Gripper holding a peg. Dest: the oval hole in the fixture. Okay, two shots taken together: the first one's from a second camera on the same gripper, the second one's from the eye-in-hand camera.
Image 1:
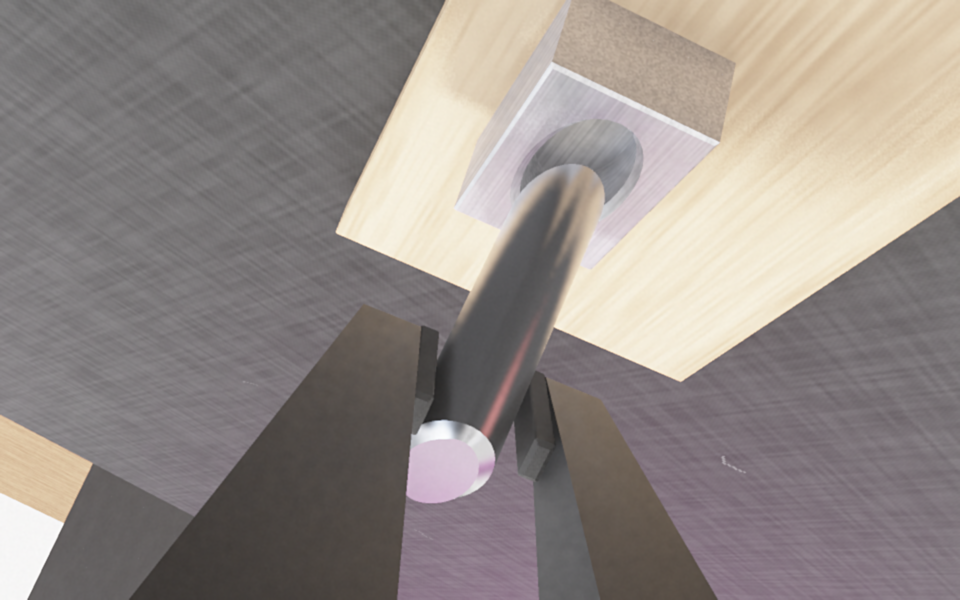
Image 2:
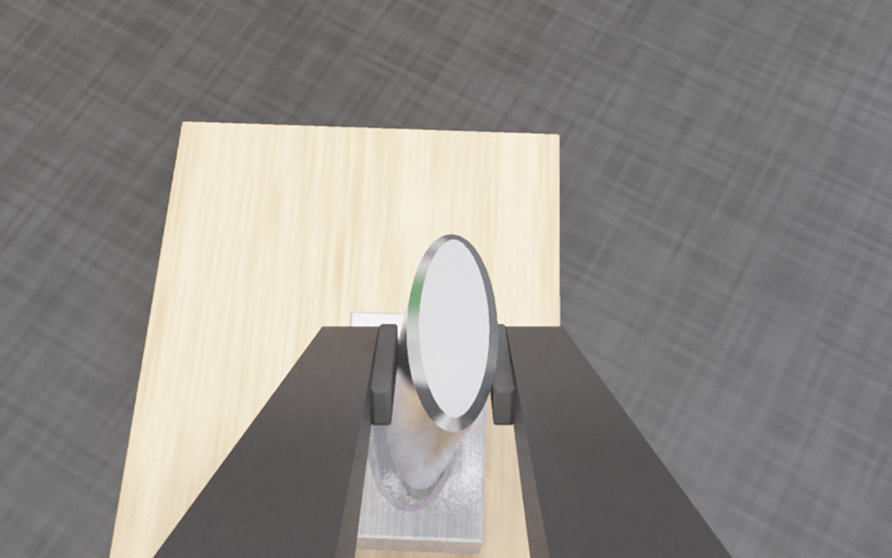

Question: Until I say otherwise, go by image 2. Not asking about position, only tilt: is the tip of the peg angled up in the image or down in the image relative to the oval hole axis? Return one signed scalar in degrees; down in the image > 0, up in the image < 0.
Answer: -1
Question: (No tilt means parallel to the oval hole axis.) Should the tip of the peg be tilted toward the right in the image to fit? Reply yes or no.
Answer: yes
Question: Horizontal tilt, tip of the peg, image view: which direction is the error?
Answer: Left
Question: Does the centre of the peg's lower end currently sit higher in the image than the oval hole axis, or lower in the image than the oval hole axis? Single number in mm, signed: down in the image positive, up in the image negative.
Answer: -0.1
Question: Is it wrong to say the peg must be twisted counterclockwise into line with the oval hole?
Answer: Yes
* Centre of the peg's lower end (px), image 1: [556, 210]
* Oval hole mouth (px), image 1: [573, 181]
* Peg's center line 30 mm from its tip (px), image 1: [459, 421]
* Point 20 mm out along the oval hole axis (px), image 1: [533, 321]
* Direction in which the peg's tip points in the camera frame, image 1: [0.37, -0.77, 0.52]
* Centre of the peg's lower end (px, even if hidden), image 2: [419, 410]
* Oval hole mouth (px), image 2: [413, 420]
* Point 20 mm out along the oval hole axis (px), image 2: [408, 379]
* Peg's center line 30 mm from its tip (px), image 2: [446, 343]
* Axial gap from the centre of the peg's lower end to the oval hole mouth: 4.9 mm
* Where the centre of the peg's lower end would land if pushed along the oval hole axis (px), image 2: [420, 419]
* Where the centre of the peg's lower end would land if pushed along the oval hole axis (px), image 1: [565, 178]
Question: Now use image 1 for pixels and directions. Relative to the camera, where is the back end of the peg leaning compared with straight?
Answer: Toward the camera
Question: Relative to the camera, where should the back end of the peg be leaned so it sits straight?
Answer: Away from the camera
